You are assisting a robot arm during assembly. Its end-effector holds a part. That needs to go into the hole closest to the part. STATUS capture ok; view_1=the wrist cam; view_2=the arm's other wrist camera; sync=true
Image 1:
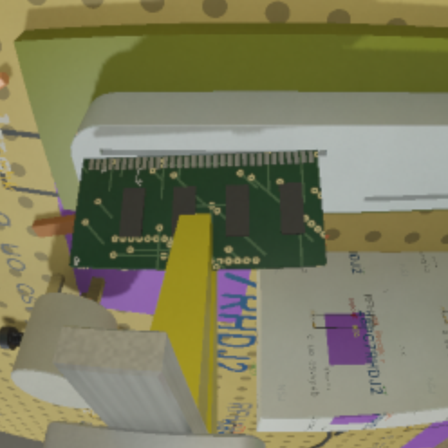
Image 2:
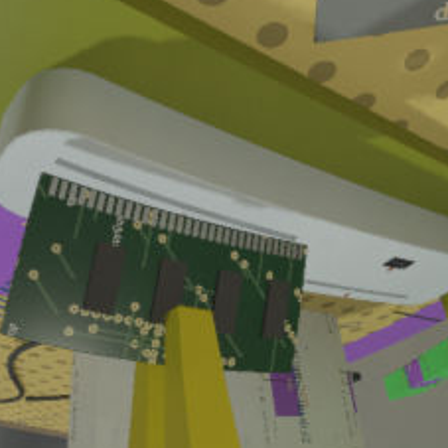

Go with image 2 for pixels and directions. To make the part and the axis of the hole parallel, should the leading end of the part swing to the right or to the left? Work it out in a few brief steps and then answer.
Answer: Leading end at (190, 217)
30 mm back along its center line: (165, 353)
If it were straight, that would be at (200, 349)
The difference has a component of 37.7 px to the left
At about 5.27 px/mm, that's 37.7 / 5.27 = 7.2 mm
Its tail end leans asin(7.2 / 30) = 14° that way, so its leading end points to the right
Answer: Left
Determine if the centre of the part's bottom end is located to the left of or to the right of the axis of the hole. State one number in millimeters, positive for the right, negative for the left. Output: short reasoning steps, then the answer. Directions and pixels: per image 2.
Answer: Leading end at (190, 217), hole at (191, 208)
Gap along the axis ≈ 5.7 mm
Pushed straight in, it lands at (188, 196)
Its miss has a component of 2.1 px to the left
Scale that way ≈ 4.48 px/mm
Offset = 2.1 / 4.48 = 0.5 mm
Answer: -0.5
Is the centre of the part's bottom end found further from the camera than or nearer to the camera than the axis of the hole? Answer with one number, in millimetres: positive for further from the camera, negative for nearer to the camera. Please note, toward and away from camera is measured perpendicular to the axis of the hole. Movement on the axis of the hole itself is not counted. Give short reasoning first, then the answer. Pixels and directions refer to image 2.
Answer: Image 2: leading end at (190, 217), hole at (191, 208)
Image 1: leading end at (196, 155), hole at (211, 153)
Let g be the gap along the axis, d the offset away from image 2's camera, and s the offset to the right in image 2
s ≈ -0.5 mm
In image 2 it looks 2.0 mm out along the axis: 0.84 g + 0.54 d = 2.0
In image 1 it looks -4.0 mm across the axis (right is positive): 0.71 d + 0.7 s = -4.0
Solving: g = 5.7 mm, d = -5.1 mm
Answer: -5.1
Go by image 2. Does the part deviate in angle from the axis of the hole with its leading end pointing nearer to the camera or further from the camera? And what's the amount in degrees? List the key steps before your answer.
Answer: If it were straight, the part would be seen about 58° from end-on
It's seen about 79° from end-on
Its tail end leans 79 - 58 = 21° further from the camera, so its leading end points nearer to the camera
Answer: 21° nearer
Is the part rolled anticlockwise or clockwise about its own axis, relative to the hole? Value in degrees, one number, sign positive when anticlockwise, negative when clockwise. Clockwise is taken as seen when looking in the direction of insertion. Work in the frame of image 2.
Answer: 4
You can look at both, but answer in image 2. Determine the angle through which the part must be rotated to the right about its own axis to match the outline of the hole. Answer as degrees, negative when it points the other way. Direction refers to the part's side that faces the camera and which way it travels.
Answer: 4
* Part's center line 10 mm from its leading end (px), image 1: (195, 188)
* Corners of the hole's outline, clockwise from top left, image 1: (101, 149), (325, 150), (324, 156), (102, 155)
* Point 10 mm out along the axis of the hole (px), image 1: (208, 176)
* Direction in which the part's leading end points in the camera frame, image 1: [0.00, -0.86, 0.51]
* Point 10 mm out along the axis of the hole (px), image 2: (194, 246)
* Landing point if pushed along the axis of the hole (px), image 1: (198, 143)
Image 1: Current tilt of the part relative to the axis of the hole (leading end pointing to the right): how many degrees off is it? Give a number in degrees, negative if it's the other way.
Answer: -5
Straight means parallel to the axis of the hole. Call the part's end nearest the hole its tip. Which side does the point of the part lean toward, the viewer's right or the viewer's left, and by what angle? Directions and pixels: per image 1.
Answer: The viewer's left, 5°
